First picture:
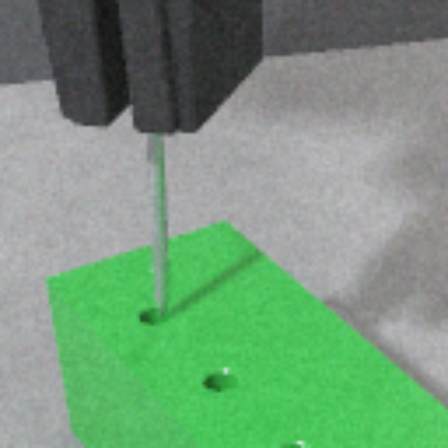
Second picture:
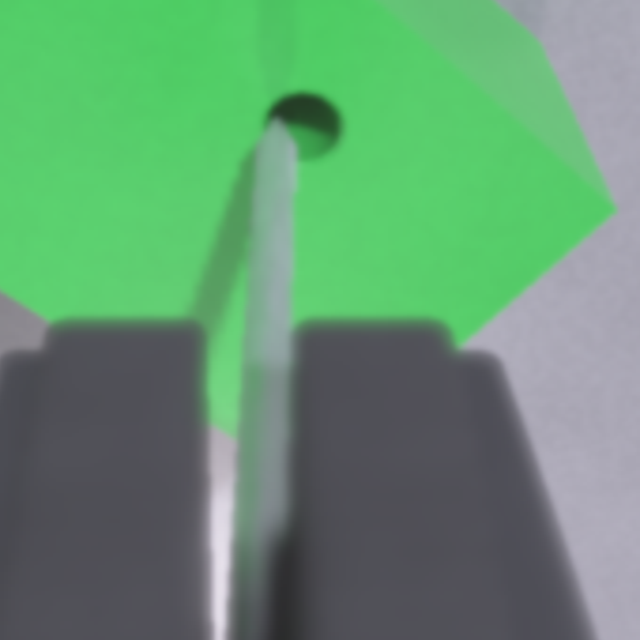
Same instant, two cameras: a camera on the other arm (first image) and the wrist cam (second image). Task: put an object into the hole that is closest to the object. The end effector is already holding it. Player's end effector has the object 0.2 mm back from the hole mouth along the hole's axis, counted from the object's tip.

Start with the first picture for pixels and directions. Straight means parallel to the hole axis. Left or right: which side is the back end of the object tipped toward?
Right
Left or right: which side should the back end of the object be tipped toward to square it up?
Left
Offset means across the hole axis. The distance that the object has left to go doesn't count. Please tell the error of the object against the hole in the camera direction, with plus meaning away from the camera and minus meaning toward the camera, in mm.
-1.2 mm
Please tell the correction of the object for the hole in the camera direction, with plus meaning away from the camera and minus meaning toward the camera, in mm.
+1.2 mm
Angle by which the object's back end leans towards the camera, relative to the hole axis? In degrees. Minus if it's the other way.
-2.6
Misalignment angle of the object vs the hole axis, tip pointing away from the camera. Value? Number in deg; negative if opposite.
-2.6
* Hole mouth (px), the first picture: (155, 314)
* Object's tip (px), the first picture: (163, 317)
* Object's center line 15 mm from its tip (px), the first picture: (158, 206)
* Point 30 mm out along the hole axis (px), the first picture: (127, 88)
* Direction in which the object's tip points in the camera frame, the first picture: [-0.02, 0.85, 0.53]
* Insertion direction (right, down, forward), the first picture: [0.03, 0.82, 0.57]
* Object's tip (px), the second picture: (276, 120)
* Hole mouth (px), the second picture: (302, 129)
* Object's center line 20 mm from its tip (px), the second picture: (266, 369)
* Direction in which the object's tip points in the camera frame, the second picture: [0.04, -0.76, 0.65]
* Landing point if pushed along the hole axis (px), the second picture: (276, 118)
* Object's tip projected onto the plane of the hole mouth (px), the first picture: (163, 319)
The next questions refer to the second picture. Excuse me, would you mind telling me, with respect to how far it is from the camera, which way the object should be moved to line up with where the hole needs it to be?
Farther from the camera
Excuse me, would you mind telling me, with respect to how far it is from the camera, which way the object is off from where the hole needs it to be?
Too near the camera
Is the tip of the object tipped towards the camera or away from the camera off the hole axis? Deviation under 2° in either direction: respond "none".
Towards
